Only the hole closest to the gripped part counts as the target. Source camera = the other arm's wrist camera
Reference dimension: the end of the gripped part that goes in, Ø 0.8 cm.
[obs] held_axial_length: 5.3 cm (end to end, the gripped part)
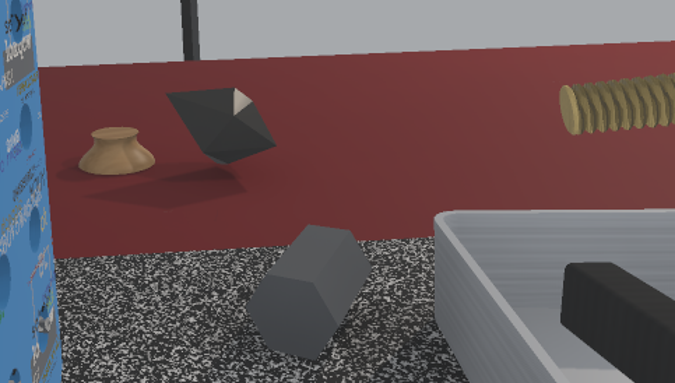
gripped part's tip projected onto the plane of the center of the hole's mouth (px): (26, 126)
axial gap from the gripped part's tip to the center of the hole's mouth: 86 mm
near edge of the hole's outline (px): (19, 127)
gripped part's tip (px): (566, 110)
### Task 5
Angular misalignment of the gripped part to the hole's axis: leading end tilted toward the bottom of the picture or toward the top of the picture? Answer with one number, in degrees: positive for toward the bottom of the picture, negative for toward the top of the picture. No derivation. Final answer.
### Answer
4.8
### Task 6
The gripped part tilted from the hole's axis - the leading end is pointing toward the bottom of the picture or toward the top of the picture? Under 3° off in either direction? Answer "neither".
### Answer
down
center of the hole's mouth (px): (26, 126)
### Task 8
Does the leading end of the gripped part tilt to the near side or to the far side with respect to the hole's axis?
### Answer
far side
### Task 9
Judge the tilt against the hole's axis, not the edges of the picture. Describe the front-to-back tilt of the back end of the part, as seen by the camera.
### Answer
Leaning toward the camera
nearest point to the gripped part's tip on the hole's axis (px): (566, 110)
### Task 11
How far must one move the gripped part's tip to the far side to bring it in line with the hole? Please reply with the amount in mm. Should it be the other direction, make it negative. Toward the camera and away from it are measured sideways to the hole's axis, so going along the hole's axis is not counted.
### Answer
0
